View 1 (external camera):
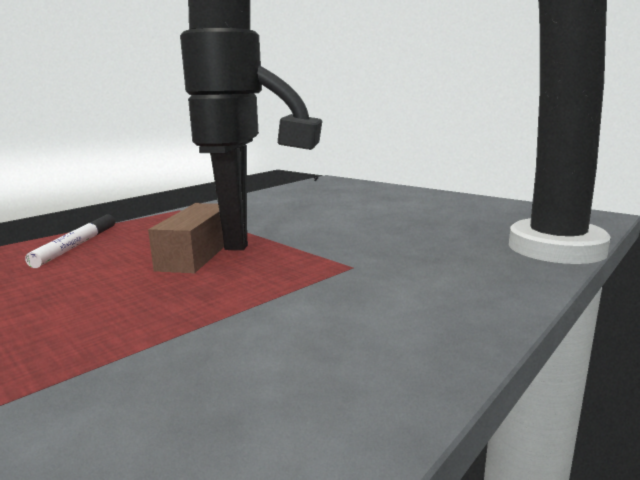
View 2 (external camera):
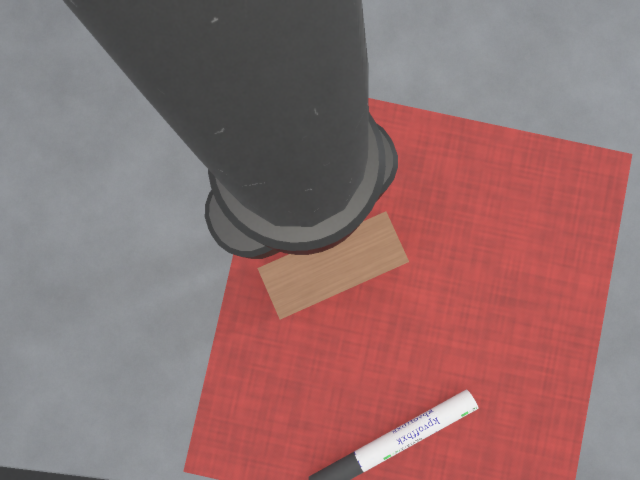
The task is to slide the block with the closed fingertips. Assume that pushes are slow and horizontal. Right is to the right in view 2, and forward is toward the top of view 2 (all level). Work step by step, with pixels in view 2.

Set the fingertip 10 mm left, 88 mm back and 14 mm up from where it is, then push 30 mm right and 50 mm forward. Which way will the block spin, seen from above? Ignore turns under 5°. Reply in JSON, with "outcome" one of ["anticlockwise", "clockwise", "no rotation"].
Center of mass: (332, 265)
Path: (293, 332) to (333, 266)
Looking along the push, its line passes 1 mm right of the center of mass.
The fingertip meets that side 55° from head-on, so it slides along it, and the force ends up left of the center of mass.
That turns it clockwise.
Answer: {"outcome": "clockwise"}
